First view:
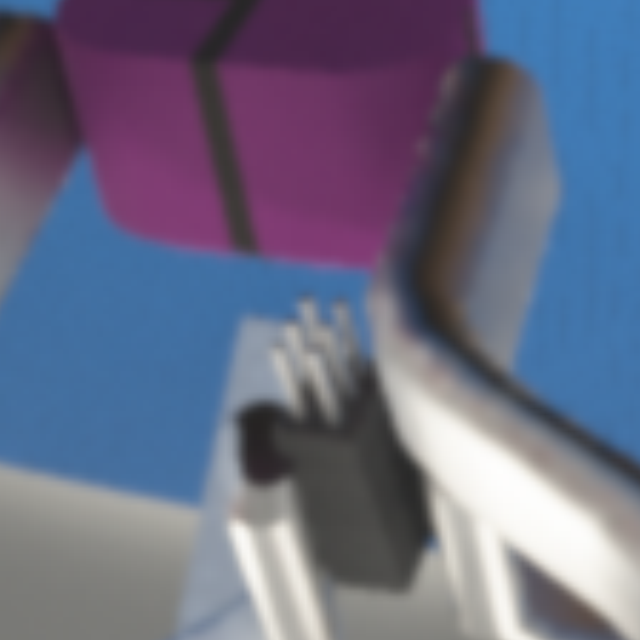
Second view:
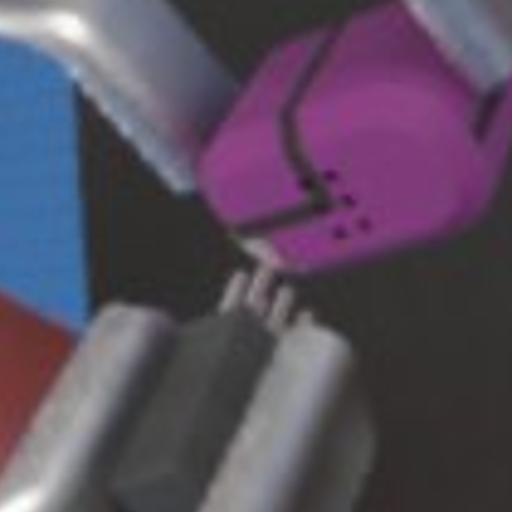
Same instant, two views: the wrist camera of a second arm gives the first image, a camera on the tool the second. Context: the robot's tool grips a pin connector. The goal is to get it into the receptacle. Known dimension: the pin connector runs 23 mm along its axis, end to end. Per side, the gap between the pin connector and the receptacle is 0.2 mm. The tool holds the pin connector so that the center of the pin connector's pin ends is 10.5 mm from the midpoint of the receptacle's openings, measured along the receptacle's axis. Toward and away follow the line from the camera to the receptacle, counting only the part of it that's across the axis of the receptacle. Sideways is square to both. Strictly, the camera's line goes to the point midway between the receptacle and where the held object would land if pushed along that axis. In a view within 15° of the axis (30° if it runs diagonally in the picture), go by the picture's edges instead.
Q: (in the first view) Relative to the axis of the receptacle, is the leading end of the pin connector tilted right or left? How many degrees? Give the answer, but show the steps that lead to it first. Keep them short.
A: Leading end at [309, 323]
20 mm back along its center line: [379, 523]
If it were straight, that would be at [359, 521]
The difference has a component of 19.1 px right
At about 13.47 px/mm, that's 19.1 / 13.47 = 1.4 mm
Its back end leans asin(1.4 / 20) = 4° that way, so its leading end points left
=> 4° left
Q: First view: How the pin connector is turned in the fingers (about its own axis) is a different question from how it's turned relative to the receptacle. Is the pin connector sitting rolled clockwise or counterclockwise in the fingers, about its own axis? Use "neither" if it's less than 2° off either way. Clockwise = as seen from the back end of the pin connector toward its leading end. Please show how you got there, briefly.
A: Across its leading end, its midline runs from [287, 321] to [331, 325]
Square in the fingers, that would run from [285, 328] to [332, 318]
So it's rolled about 26° counterclockwise
=> counterclockwise
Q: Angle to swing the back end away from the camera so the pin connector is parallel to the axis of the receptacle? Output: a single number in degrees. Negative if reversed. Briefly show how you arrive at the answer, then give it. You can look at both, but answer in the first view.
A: Leading end at [309, 323]
20 mm back along its center line: [379, 523]
If it were straight, that would be at [359, 521]
The difference has a component of 7.0 px toward the camera
At about 9.71 px/mm, that's 7.0 / 9.71 = 0.7 mm
Its back end leans asin(0.7 / 20) = 2° that way, so its leading end points away from the camera
=> 2
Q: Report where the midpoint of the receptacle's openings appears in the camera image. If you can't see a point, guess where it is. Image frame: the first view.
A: [305, 203]
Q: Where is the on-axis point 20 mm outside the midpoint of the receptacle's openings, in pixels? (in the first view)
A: [355, 425]
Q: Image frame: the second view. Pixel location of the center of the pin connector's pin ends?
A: [275, 296]
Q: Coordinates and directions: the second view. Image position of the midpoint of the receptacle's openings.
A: [335, 206]
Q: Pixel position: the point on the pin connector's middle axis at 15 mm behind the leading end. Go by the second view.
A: [217, 435]
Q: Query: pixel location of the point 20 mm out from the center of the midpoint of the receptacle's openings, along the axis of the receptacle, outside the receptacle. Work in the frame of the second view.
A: [249, 380]
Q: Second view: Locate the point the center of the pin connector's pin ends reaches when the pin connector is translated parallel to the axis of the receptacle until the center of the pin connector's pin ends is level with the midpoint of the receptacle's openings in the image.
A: [318, 211]
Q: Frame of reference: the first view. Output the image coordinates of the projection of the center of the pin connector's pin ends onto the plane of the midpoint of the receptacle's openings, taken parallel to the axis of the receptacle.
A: [281, 201]
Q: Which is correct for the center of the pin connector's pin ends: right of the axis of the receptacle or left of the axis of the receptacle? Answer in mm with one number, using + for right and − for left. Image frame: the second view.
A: -1.0
